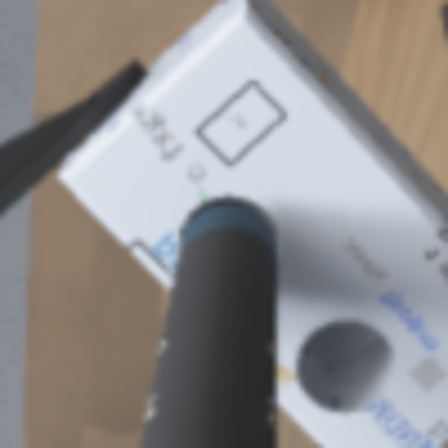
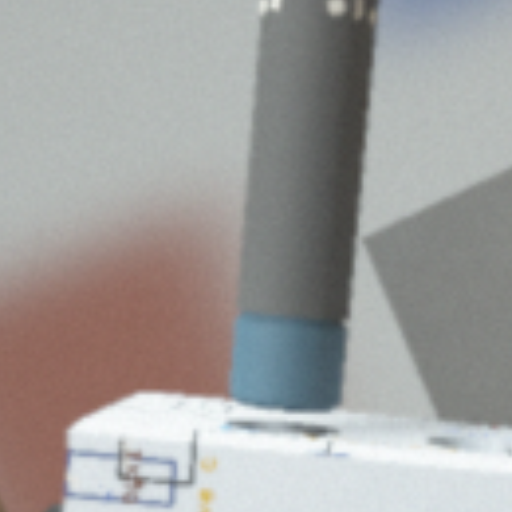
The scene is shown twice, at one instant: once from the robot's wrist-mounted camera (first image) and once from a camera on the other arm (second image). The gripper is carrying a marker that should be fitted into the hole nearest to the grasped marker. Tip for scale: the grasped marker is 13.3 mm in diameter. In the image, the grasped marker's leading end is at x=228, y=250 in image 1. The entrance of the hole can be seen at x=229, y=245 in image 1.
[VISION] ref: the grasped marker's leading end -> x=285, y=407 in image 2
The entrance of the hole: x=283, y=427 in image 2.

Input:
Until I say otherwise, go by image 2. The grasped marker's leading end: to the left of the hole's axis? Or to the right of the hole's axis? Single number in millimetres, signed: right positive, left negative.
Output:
0.0
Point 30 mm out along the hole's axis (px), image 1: x=222, y=318
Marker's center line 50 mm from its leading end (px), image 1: x=215, y=388
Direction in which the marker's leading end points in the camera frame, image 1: [0.06, -0.33, 0.94]
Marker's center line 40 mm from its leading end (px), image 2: x=315, y=63
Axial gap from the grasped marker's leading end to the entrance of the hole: 2.4 mm
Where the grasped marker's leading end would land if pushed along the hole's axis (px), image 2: x=283, y=427
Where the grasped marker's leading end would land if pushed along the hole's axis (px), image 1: x=229, y=245
